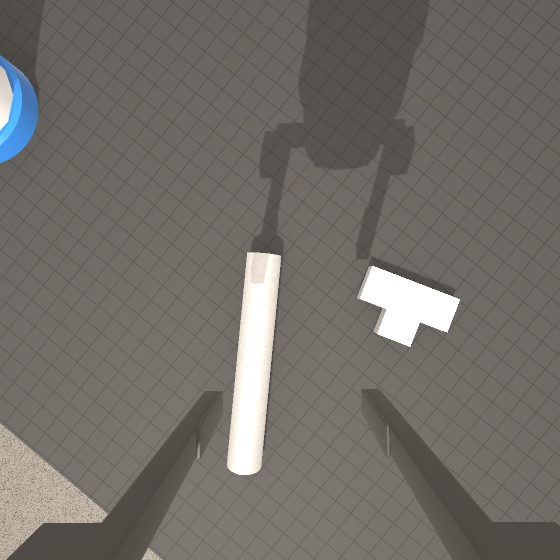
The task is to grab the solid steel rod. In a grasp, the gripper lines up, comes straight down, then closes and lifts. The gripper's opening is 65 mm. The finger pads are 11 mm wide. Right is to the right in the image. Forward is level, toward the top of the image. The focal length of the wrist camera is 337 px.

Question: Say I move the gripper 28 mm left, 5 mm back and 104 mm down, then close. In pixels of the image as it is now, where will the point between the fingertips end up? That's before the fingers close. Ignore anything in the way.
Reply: [254, 361]

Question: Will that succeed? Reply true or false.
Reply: true

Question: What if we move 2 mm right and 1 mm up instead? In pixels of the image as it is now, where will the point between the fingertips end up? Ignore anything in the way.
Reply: [295, 402]

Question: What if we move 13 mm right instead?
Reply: [318, 402]

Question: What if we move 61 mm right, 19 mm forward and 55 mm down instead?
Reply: [388, 341]

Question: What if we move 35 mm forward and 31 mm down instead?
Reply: [291, 320]

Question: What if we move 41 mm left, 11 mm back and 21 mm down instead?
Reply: [215, 407]

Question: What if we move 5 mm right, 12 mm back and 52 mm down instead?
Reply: [298, 392]

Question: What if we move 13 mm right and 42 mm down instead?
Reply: [312, 377]
